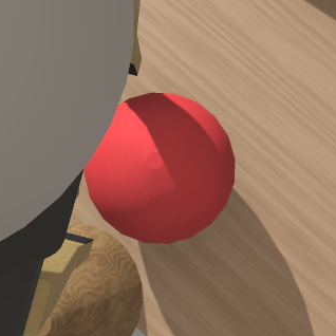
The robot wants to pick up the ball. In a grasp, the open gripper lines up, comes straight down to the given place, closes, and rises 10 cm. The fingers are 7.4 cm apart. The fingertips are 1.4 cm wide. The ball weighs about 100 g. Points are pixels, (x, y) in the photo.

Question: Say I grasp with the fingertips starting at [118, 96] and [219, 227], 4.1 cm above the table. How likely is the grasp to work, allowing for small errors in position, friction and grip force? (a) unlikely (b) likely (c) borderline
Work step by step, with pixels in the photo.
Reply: Way in: clear.
The fingers overlap it by 2.7 cm from their tips.
Width at the pads: 6.6 cm
Once gripped, the pads press on it about 10° from head-on.
Weight: about 100 g
Center of mass: [160, 167], 0.5 cm horizontally from the middle of where it's gripped
The pads can hold that.
Answer: b
